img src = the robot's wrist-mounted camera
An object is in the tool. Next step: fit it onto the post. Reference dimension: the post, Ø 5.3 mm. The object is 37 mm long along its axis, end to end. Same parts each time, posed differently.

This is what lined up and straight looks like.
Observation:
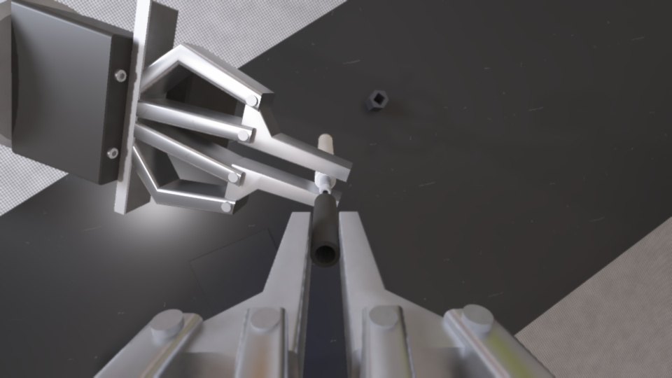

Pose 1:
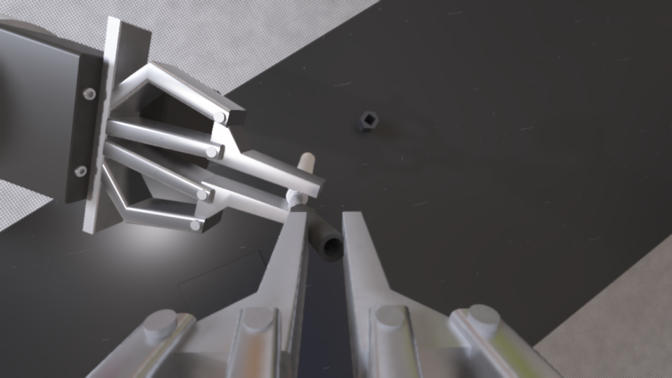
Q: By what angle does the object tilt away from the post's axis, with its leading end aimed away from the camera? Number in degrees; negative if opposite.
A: 10
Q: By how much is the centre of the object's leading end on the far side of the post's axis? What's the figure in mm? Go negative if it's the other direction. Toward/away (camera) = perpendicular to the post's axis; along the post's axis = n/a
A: -1.7
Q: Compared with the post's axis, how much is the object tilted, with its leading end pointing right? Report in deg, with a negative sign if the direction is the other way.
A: -17
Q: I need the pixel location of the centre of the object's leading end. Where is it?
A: [300, 214]

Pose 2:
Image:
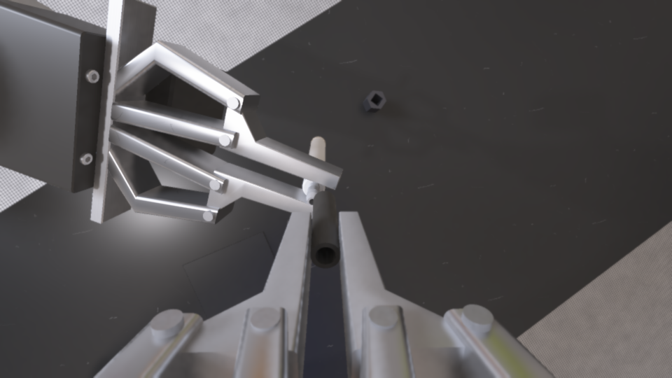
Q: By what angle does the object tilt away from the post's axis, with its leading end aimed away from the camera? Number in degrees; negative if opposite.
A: -2
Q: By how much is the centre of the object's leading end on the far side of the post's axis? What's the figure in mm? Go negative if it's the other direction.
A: -1.5
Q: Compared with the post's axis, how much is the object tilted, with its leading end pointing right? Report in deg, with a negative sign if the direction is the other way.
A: -1
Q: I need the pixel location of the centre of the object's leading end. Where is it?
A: [324, 200]

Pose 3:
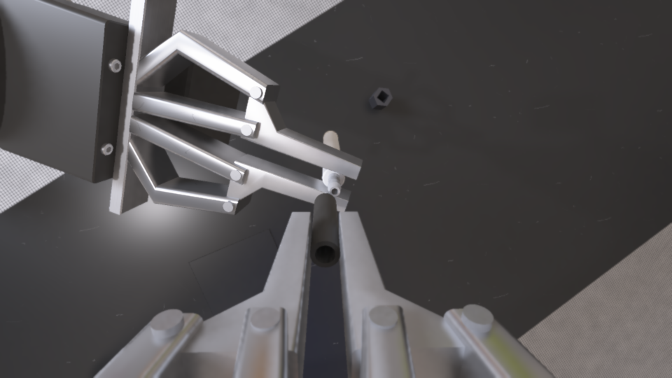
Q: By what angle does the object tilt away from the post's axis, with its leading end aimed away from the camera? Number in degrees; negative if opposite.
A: 0
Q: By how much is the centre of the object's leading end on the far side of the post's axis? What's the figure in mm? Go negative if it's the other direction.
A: 3.5
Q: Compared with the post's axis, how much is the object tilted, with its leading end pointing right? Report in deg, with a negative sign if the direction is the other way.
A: 0
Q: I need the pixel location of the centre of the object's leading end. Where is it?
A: [325, 203]

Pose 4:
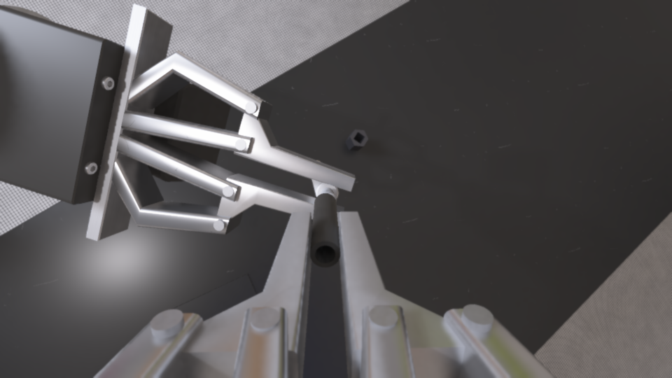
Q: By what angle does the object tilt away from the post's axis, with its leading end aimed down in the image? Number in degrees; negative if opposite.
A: -9
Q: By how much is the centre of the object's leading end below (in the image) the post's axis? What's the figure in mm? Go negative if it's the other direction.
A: 0.1
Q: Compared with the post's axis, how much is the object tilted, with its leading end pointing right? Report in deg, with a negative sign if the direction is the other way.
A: 5
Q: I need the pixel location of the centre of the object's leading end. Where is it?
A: [325, 203]

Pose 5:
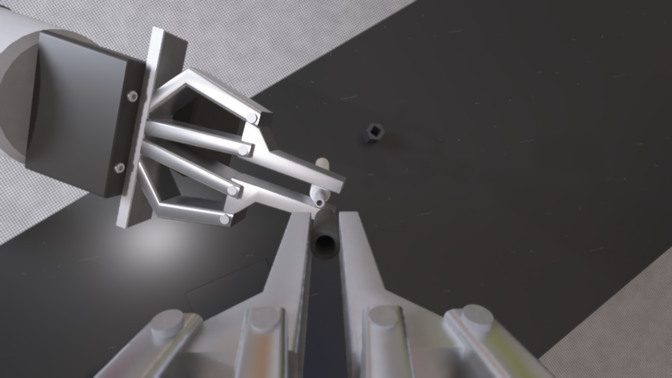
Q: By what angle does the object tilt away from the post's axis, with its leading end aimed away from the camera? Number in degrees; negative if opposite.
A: 8
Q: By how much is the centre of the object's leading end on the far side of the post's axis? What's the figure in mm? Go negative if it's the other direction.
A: 1.6
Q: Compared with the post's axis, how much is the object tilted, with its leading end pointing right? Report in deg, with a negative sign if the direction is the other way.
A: 0
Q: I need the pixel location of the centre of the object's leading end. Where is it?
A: [325, 218]

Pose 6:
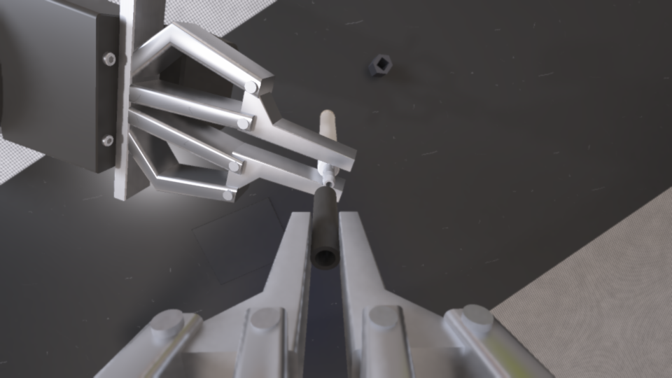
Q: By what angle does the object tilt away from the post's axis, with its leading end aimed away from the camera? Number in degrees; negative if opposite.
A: 0
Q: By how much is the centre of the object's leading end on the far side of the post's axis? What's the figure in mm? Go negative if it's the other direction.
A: 0.0
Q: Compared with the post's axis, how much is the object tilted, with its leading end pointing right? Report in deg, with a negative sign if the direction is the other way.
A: 0
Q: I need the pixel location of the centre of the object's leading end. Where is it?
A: [325, 195]

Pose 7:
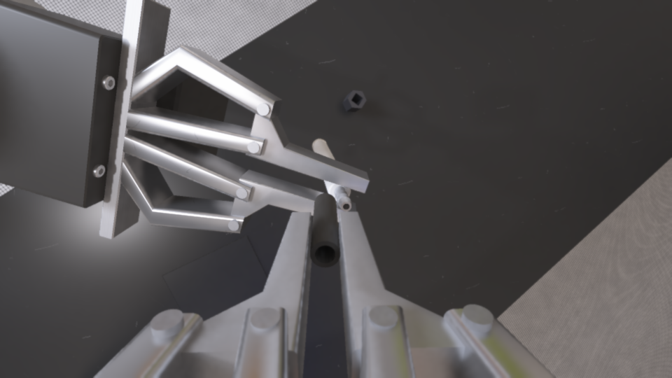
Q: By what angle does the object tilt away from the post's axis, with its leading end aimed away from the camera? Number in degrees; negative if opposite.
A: 2
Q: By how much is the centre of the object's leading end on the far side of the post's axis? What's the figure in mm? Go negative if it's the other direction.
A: -4.8
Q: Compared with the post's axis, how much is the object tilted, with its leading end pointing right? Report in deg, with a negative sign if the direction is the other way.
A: 6
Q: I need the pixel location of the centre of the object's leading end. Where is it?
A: [325, 203]
